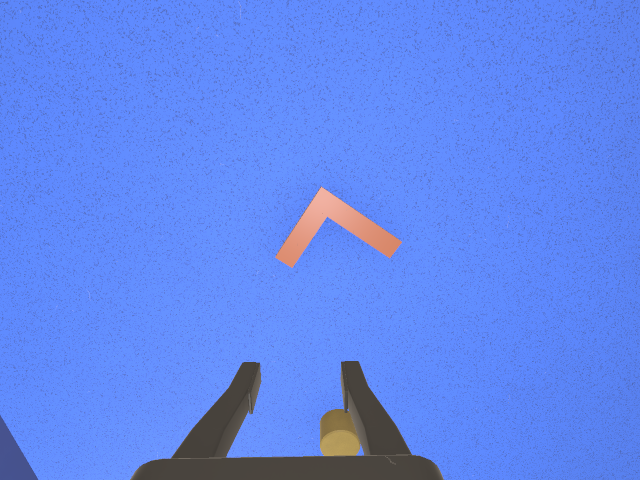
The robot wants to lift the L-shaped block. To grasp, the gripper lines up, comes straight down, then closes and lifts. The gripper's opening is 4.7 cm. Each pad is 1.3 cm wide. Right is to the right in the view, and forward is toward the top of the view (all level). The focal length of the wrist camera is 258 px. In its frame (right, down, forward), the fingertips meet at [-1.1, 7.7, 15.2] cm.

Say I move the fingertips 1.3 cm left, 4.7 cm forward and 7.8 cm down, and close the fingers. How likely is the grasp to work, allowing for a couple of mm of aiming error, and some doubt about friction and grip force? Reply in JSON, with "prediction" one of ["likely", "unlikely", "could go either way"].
{"prediction": "unlikely"}
